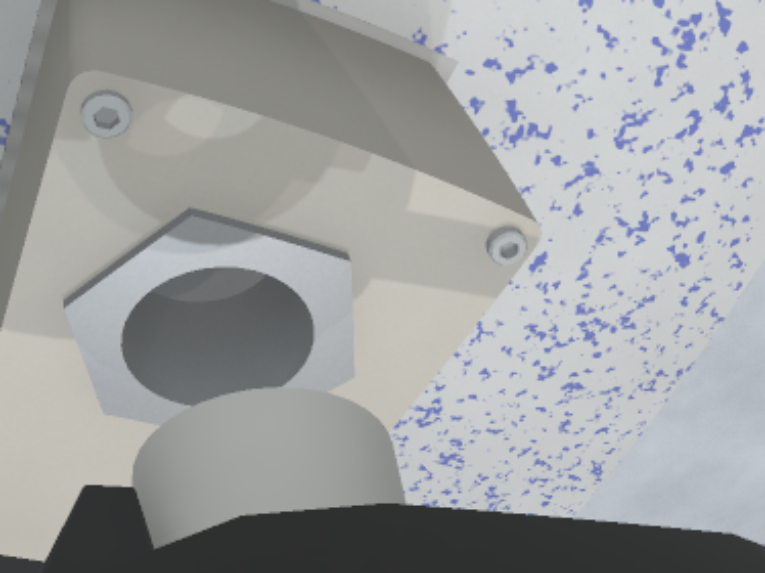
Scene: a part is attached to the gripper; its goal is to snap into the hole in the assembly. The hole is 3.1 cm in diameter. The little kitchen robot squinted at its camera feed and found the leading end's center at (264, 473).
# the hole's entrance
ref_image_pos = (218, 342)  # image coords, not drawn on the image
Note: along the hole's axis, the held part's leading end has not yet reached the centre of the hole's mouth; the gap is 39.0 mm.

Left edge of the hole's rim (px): (123, 357)
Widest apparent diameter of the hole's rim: 193 px
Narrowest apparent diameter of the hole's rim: 139 px
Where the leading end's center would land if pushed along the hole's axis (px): (226, 257)
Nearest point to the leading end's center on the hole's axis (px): (245, 554)

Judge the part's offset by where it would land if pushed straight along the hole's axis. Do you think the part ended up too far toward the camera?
Yes

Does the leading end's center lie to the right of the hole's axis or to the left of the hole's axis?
Right

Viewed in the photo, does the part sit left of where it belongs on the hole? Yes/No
No
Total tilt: 2°
